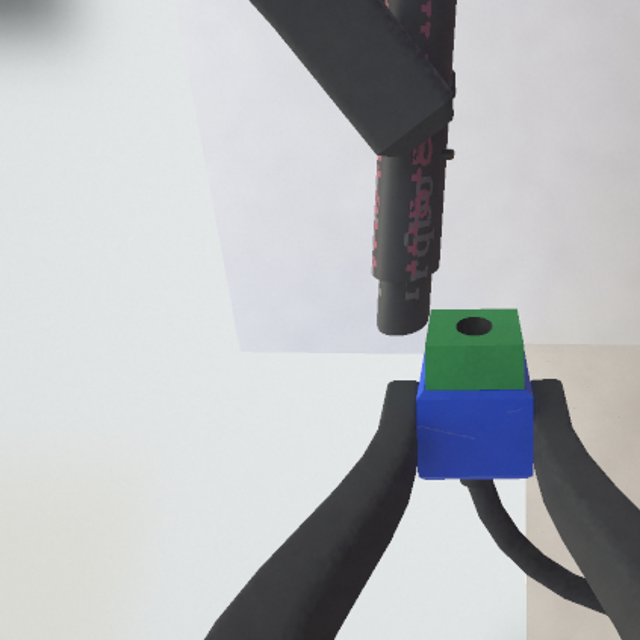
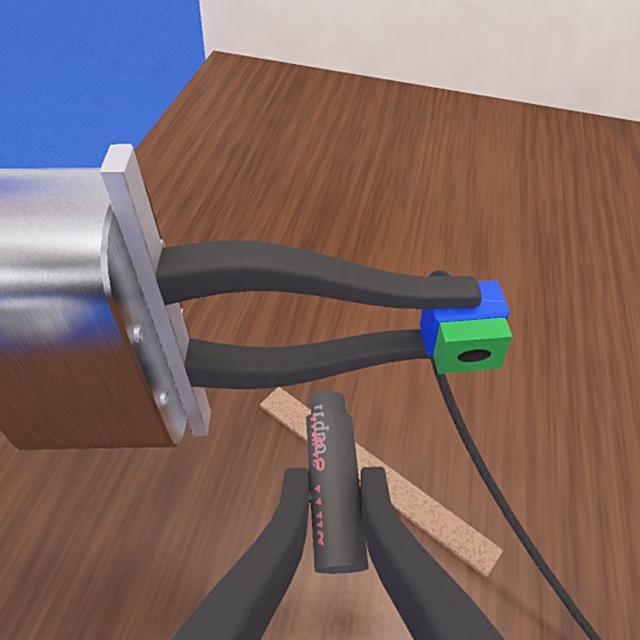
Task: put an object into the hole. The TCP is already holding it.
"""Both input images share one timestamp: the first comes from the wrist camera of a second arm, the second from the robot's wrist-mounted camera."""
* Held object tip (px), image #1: [403, 323]
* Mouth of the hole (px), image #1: [474, 326]
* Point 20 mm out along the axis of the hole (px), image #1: [473, 217]
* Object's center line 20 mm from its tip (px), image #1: [412, 158]
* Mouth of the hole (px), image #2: [474, 355]
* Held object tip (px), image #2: [327, 396]
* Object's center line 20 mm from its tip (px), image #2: [333, 462]
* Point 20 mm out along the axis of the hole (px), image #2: [491, 409]
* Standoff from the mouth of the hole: 1.6 cm
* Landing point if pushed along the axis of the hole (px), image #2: [322, 351]
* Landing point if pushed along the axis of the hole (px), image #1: [406, 448]
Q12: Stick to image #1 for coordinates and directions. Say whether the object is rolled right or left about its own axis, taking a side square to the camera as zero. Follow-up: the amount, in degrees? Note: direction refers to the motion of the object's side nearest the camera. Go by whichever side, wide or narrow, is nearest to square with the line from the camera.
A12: Left, 17°
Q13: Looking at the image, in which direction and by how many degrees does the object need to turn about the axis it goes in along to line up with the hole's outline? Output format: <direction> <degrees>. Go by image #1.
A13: counterclockwise 14
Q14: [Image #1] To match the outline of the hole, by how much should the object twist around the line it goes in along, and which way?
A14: Anticlockwise, 14°.
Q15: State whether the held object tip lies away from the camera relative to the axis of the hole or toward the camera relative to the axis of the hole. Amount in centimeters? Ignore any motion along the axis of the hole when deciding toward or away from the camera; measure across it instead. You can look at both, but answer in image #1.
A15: Toward, 4.8 cm
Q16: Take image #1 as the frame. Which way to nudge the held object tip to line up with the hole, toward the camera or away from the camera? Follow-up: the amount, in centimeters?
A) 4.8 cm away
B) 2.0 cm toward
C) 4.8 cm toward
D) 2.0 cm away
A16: A
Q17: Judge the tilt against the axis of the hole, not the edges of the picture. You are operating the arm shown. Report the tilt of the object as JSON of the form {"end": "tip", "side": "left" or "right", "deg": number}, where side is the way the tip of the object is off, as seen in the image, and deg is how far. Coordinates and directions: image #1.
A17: {"end": "tip", "side": "left", "deg": 5}
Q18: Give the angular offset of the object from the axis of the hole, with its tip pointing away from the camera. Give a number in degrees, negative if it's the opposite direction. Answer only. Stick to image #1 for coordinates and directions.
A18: +1
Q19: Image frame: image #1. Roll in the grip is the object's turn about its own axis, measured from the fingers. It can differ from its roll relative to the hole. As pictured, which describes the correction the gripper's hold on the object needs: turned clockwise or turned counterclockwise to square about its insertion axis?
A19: It needs to be turned counterclockwise.
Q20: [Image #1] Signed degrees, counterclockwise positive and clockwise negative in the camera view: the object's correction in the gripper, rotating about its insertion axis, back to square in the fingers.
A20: 14°
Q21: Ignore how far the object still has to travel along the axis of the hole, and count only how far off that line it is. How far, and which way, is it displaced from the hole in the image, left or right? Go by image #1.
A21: 10 mm left
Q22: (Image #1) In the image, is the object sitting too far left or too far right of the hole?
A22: Left
